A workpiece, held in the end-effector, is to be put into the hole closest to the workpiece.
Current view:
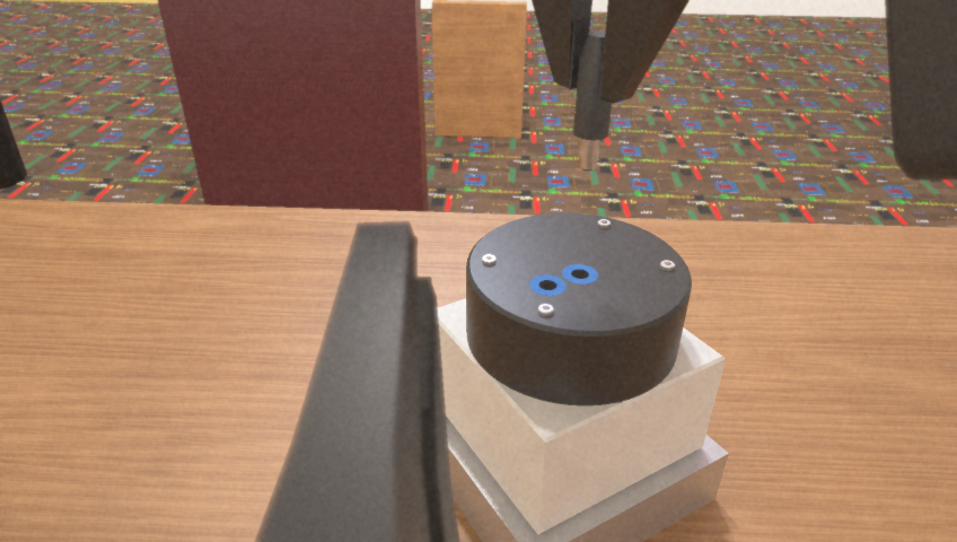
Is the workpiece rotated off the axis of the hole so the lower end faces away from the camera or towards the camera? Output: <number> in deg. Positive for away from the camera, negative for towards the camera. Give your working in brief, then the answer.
If it were straight, the workpiece would be seen about 66° from end-on
It's seen about 66° from end-on
Its top leans 66 - 66 = 0°
Answer: 0
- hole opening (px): [580, 274]
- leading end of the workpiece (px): [587, 168]
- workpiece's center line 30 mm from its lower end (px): [597, 68]
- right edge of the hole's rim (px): [589, 274]
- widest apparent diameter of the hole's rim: 18 px
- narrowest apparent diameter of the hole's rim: 10 px
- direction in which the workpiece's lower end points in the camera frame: [-0.01, 0.84, 0.54]
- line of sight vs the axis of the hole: 57 degrees
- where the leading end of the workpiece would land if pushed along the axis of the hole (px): [576, 273]
